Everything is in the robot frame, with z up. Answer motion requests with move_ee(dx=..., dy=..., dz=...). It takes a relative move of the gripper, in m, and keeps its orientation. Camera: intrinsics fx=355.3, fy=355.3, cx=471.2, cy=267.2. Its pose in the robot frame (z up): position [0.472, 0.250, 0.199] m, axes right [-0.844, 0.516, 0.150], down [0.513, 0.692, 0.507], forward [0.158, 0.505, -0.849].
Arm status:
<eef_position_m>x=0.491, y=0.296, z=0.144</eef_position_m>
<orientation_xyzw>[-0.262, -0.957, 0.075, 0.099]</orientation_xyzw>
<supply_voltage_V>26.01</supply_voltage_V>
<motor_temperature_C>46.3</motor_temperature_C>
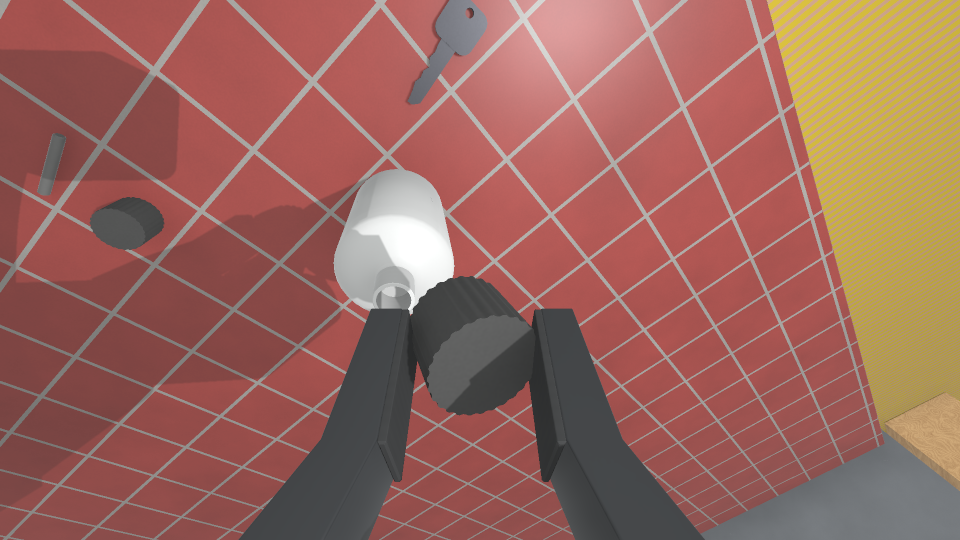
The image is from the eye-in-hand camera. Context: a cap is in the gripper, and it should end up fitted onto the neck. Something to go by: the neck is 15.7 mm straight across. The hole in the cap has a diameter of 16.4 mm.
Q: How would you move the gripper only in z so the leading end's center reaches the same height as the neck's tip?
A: move_ee(dx=0.000, dy=0.000, dz=-0.050)
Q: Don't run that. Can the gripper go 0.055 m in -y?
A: move_ee(dx=0.000, dy=-0.055, dz=0.000)
